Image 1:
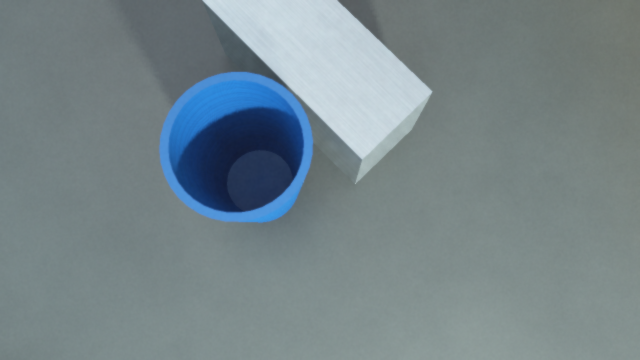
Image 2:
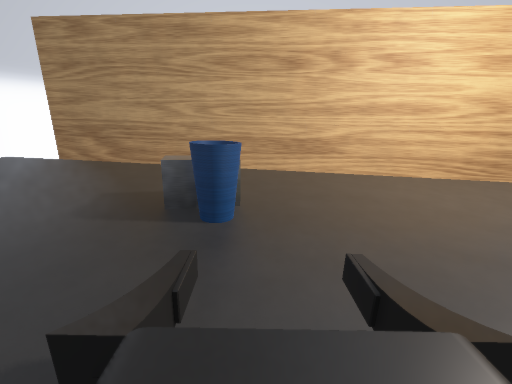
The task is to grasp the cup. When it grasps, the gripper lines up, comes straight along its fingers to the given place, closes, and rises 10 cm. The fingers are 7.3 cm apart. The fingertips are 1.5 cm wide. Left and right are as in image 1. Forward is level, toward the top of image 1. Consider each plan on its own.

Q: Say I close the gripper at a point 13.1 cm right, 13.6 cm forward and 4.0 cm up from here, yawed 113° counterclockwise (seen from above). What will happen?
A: It's held firmly, and lifts cleanly.

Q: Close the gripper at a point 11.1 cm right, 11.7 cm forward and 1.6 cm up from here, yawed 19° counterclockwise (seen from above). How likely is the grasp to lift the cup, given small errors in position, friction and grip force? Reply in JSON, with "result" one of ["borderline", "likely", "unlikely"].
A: {"result": "unlikely"}

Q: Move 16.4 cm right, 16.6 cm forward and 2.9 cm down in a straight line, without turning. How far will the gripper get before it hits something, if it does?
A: About 15.8 cm

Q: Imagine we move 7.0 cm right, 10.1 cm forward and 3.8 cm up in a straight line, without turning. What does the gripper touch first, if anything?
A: Nothing

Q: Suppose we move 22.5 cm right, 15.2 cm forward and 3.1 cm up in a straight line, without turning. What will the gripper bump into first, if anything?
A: The cup

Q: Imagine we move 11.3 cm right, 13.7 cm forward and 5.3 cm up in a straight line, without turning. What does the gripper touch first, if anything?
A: Nothing

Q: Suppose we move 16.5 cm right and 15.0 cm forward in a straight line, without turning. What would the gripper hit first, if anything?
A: The cup
